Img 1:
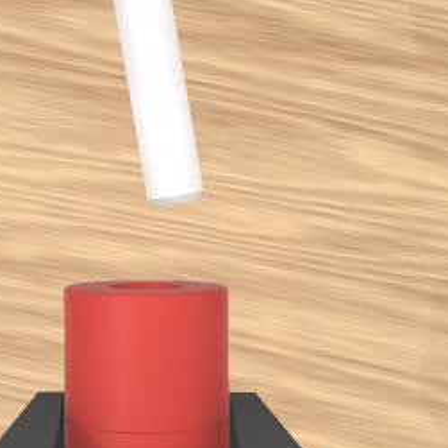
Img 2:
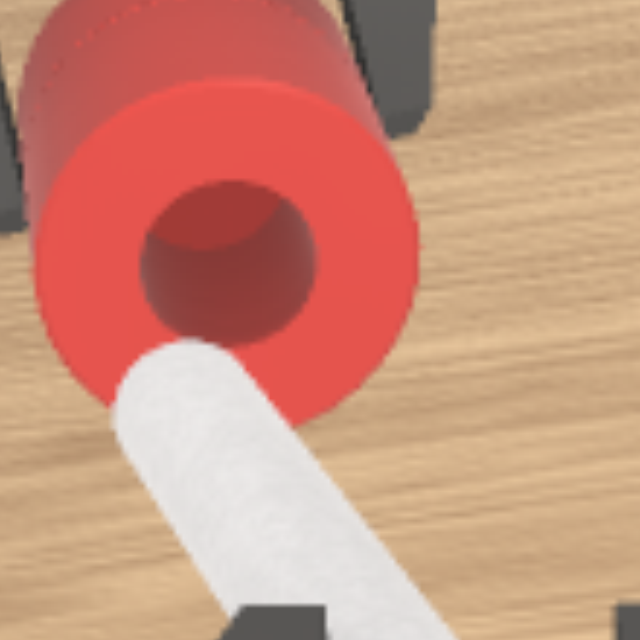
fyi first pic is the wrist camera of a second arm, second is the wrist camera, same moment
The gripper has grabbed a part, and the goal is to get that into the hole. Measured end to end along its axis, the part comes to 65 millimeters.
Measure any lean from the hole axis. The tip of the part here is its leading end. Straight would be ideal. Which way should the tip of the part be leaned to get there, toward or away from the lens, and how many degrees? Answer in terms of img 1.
Toward the lens, 2°
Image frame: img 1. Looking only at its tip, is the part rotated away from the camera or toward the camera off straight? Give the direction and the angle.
Away from the camera, 2°
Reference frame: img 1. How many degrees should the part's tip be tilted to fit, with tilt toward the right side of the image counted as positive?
-9°
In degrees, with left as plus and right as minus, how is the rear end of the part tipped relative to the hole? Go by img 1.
+9°
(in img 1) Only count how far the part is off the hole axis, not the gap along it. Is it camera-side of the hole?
No.
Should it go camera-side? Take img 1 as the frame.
Yes.
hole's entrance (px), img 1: [145, 286]
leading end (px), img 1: [176, 202]
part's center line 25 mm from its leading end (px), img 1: [146, 26]
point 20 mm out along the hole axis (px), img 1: [144, 140]
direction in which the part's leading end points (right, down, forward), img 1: [0.17, 0.99, 0.02]
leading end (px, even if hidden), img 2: [179, 403]
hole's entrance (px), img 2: [228, 265]
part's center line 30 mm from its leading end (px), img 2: [322, 605]
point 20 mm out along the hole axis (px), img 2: [262, 400]
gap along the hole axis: 11.5 mm
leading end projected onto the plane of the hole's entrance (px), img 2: [164, 326]
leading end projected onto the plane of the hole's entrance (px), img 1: [177, 284]
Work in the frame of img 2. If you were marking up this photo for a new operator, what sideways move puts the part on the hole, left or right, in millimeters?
Right, 4.4 mm
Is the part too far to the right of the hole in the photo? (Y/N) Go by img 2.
N
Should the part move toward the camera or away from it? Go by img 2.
toward
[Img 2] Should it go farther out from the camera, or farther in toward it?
Farther in toward the camera, 2.9 mm.
